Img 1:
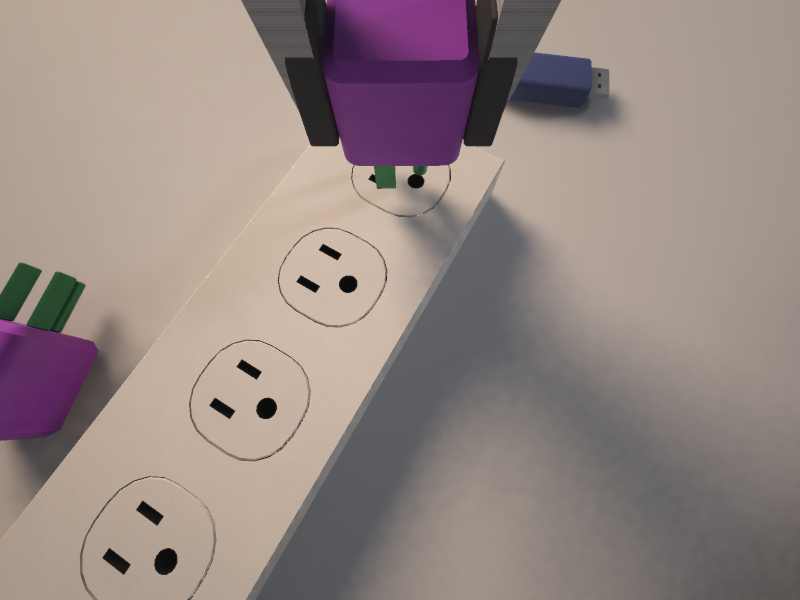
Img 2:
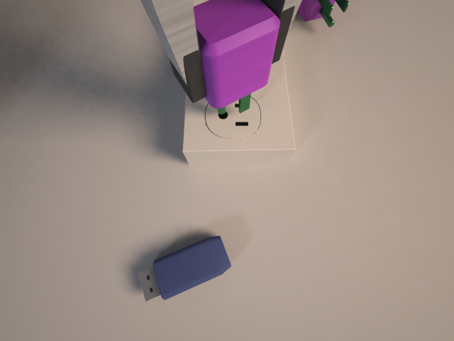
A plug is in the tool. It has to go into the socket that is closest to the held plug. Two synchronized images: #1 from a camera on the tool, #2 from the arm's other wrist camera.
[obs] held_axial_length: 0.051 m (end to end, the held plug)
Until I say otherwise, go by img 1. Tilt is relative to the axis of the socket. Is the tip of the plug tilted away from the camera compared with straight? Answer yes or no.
yes
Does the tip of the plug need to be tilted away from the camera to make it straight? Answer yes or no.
no
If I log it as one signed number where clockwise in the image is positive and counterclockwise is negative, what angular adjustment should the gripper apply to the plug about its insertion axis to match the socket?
30°
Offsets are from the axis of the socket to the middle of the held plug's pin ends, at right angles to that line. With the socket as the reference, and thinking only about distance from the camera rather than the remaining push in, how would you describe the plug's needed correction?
Further from the camera
